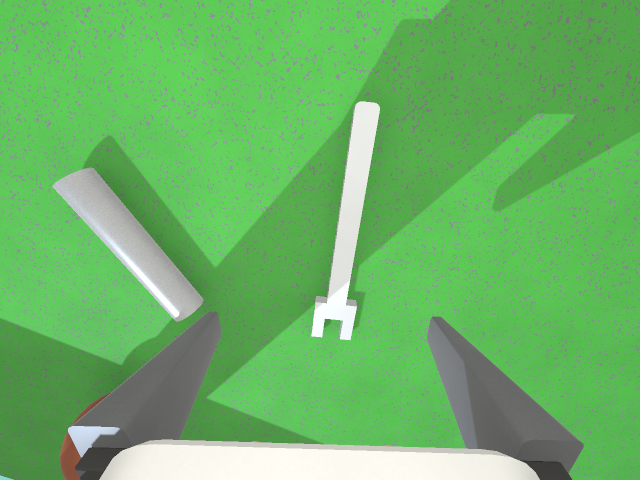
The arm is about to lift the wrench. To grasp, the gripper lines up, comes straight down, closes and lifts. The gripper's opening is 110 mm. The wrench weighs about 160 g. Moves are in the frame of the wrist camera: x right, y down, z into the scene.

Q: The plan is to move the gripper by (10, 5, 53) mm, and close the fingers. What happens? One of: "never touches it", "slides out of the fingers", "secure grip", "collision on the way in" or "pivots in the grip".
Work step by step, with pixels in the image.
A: Open fingertips: (260, 308) and (414, 312)
Their height above the table: 11 mm
Way in: clear.
Between the pads: nothing. They close 3 mm short of it.
Answer: never touches it

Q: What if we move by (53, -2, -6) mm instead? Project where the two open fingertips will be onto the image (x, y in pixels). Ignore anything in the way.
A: (319, 321) and (538, 326)

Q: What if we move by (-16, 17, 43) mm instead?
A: (218, 328) and (380, 332)

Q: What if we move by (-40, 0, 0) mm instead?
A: (145, 322) and (353, 327)
